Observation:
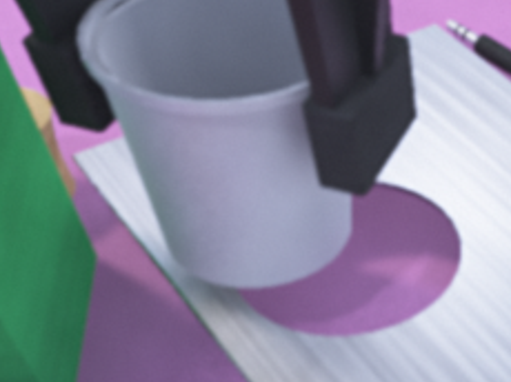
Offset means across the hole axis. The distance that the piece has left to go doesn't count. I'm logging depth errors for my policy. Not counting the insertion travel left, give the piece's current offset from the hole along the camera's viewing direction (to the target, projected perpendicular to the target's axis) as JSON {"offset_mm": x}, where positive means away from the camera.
{"offset_mm": 7.8}
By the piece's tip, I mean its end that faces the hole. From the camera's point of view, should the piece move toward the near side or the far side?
Toward the near side.
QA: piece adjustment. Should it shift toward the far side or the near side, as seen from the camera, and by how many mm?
Near side, 7.8 mm
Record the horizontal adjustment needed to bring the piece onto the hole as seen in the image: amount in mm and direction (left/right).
16.0 mm right
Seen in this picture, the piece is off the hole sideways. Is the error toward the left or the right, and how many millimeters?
Toward the left, 16.0 mm
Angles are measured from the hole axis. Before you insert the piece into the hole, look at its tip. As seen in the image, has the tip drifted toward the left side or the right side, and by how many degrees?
The left side, 3 degrees
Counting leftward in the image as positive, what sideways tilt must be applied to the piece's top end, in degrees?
3°
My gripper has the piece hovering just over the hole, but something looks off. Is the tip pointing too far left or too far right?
Too far left.
